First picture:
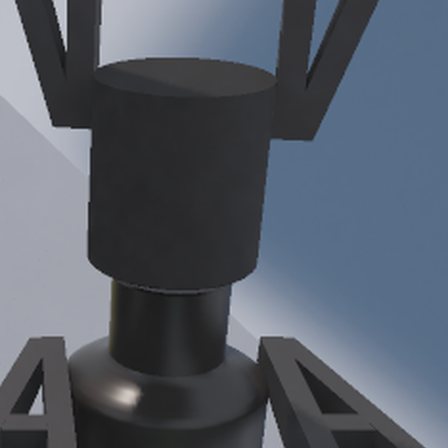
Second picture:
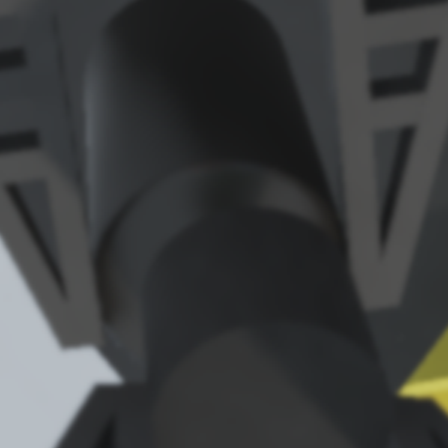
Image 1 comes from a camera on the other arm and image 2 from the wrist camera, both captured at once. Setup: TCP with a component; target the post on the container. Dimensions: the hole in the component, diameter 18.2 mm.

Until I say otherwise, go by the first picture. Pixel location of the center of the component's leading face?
[171, 258]
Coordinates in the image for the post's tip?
[172, 270]
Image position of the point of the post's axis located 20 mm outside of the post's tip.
[182, 125]
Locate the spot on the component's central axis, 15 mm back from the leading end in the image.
[179, 142]
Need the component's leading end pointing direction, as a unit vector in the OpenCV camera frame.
[0.00, 0.90, 0.43]
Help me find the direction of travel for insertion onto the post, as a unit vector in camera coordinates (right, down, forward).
[0.00, 0.90, 0.43]
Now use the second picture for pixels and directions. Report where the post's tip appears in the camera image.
[234, 349]
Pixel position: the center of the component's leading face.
[247, 301]
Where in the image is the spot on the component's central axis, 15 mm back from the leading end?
[263, 379]
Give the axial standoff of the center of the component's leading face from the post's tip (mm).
5.1 mm
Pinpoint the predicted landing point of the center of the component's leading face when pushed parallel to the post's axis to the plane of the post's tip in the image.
[242, 277]
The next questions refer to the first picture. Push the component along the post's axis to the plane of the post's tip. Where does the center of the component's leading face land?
[168, 295]
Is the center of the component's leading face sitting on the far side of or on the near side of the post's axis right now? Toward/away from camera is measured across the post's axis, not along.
Near side
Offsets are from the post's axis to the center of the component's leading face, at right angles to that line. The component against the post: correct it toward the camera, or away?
away
